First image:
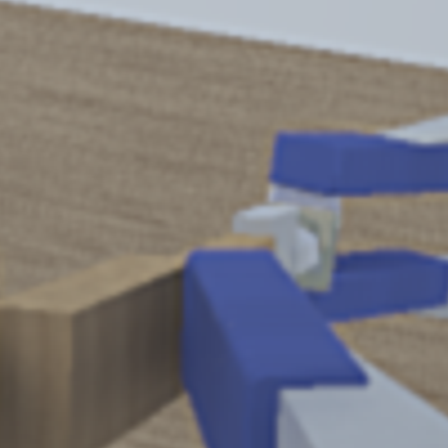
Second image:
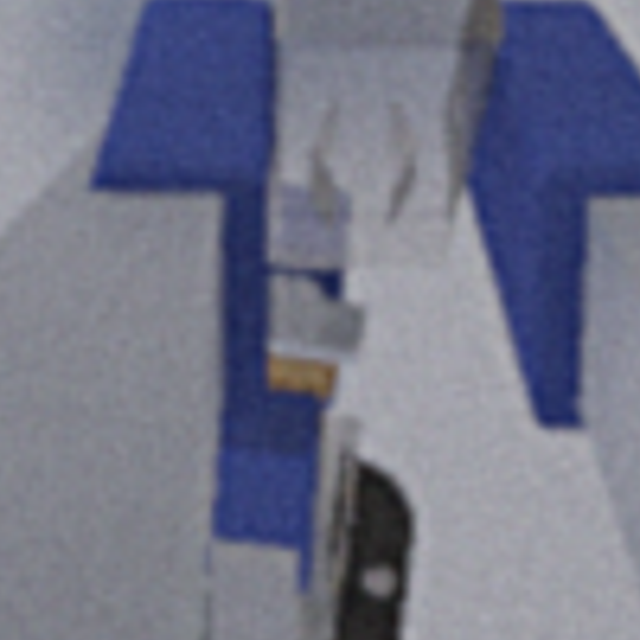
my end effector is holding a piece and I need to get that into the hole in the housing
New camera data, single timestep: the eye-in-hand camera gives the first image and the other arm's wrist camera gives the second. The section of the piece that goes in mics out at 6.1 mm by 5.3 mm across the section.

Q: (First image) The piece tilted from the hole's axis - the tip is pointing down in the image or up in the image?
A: down
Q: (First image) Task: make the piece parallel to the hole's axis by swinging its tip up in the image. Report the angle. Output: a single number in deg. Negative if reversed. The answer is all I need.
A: 2
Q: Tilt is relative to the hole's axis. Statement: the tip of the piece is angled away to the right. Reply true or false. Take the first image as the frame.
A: true
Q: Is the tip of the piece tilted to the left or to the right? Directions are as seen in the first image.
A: The tip is tilted to the right.
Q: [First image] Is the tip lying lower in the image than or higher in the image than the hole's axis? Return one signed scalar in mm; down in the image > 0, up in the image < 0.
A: -4.3
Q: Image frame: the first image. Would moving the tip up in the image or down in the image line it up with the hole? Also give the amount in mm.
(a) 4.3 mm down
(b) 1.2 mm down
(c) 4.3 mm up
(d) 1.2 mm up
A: a
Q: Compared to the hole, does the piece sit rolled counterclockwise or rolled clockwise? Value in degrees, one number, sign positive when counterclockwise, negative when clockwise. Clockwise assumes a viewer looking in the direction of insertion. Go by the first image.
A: 7
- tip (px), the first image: (298, 248)
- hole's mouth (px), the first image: (297, 246)
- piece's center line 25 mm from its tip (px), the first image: (250, 274)
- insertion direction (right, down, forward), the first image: [0.19, 0.02, 0.98]
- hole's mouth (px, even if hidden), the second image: (359, 194)
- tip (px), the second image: (290, 310)
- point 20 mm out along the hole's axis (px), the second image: (349, 278)
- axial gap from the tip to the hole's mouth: 29.2 mm
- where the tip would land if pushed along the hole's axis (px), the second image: (296, 192)
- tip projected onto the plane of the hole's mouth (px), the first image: (302, 217)
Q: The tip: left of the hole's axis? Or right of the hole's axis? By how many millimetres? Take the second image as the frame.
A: 4.3 mm left
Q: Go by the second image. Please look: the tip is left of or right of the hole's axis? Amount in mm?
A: 4.3 mm left
